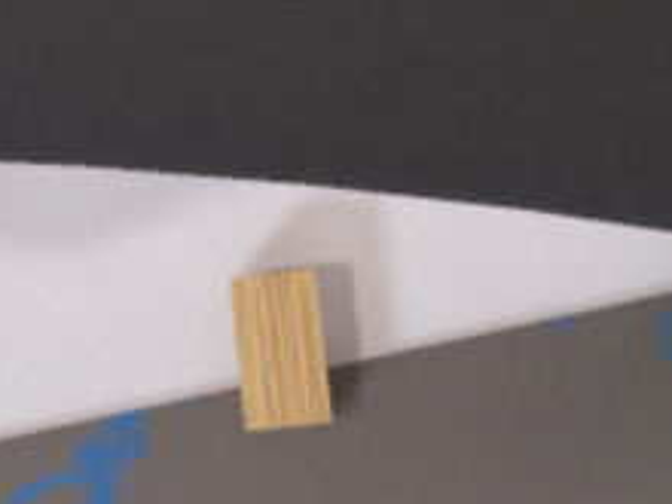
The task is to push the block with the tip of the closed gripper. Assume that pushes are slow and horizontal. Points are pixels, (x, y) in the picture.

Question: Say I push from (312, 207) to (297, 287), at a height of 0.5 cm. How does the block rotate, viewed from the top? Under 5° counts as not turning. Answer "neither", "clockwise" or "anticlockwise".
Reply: neither
